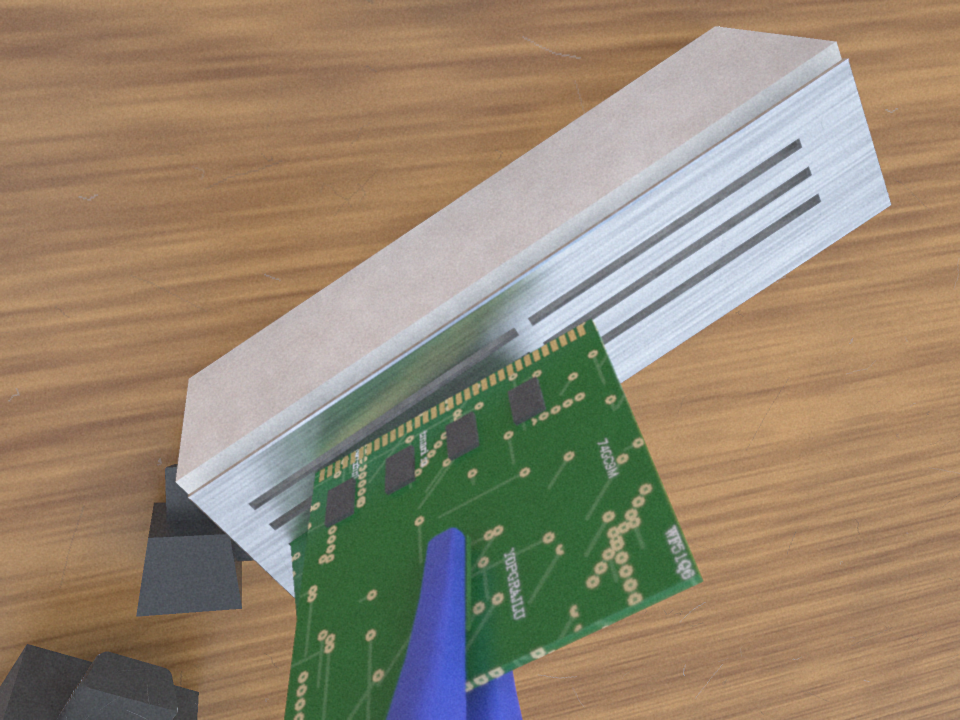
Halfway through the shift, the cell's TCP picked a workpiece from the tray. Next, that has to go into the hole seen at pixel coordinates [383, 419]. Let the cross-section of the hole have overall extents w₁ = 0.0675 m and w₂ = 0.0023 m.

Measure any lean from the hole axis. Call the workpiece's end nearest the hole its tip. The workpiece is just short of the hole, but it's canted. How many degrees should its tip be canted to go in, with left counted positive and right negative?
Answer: +11°
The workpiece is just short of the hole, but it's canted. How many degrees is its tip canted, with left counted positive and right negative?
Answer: -11°
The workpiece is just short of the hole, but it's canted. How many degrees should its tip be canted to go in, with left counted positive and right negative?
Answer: +11°
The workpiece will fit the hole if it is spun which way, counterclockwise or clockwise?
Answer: clockwise
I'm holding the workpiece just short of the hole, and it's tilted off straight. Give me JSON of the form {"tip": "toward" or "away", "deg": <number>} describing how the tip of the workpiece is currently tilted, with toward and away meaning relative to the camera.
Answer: {"tip": "toward", "deg": 3}
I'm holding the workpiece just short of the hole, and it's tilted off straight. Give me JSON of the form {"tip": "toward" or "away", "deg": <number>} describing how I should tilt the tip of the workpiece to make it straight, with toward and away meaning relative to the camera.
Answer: {"tip": "away", "deg": 3}
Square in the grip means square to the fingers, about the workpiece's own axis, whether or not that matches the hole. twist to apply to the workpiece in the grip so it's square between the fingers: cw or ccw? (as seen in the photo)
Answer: ccw
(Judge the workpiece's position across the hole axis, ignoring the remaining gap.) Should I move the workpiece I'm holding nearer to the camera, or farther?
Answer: I should move it farther.
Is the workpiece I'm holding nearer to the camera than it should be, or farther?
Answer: It's nearer than it should be.
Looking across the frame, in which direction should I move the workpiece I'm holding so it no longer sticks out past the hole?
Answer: To the left.
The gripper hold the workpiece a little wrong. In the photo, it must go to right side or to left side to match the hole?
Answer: Left side
